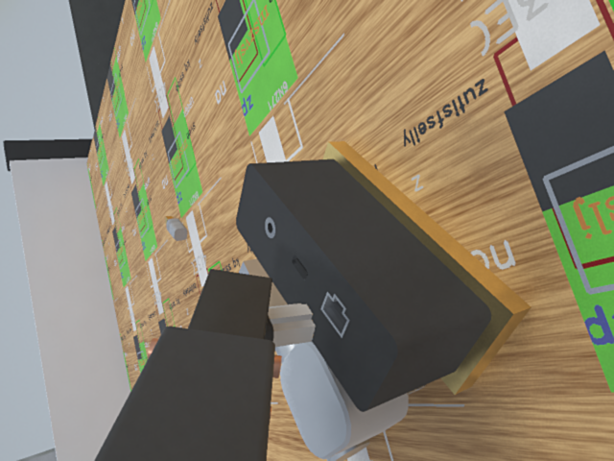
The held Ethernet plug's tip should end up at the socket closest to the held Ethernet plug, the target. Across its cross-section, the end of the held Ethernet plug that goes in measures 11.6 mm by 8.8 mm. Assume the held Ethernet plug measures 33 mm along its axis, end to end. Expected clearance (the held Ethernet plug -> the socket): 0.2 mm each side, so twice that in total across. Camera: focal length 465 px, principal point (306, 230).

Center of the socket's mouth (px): (334, 314)
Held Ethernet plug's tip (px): (306, 322)
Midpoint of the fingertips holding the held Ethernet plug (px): (235, 320)
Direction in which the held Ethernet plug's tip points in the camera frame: [0.90, -0.03, 0.44]
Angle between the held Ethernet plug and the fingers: 66 degrees
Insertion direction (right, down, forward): [0.83, -0.13, 0.54]
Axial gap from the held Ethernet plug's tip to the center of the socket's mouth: 11.4 mm
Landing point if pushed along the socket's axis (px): (334, 314)
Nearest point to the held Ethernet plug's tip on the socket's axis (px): (306, 322)
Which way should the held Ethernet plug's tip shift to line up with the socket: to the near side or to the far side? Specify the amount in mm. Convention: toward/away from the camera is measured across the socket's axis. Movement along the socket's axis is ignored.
Near side, 0.1 mm
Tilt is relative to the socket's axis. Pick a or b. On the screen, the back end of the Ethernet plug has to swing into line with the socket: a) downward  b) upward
a
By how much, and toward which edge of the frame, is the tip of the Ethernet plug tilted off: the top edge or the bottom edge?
7° toward the bottom edge
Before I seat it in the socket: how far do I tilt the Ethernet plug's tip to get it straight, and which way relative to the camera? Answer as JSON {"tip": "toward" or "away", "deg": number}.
{"tip": "away", "deg": 5}
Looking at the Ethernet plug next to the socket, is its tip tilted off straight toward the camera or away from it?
Its tip is tilted off toward the camera.
